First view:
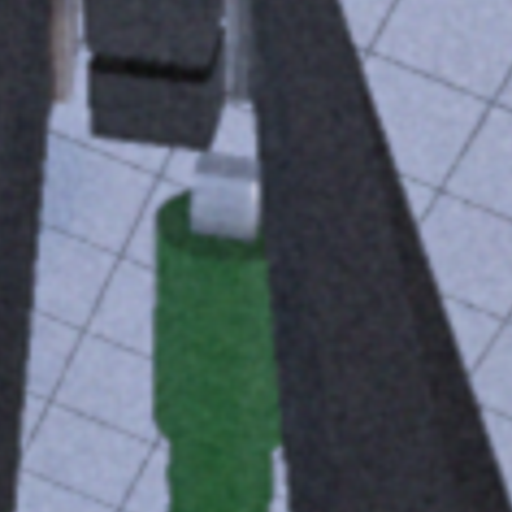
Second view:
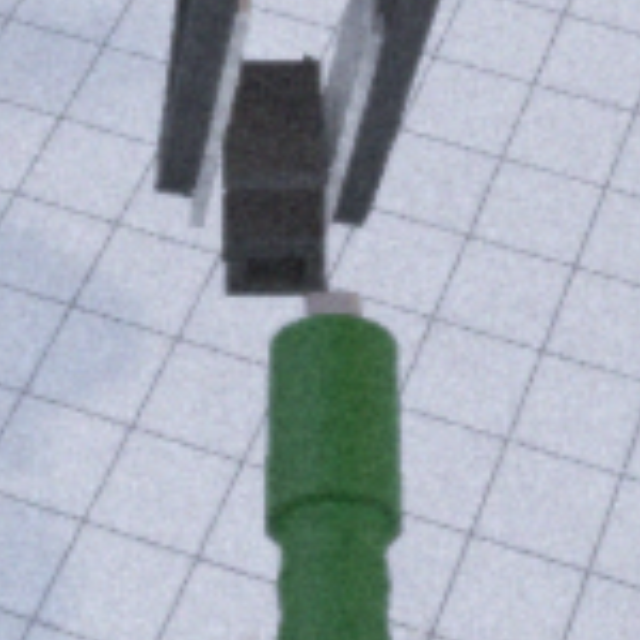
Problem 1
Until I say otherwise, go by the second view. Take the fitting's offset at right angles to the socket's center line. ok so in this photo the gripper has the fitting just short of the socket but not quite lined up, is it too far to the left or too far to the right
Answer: too far to the right
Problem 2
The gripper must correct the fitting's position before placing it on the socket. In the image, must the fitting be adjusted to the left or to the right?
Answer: To the left
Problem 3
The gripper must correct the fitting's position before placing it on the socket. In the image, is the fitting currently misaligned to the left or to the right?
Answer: To the right
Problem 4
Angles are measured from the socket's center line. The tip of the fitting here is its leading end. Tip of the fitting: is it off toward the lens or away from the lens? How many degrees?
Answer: Away from the lens, 3°
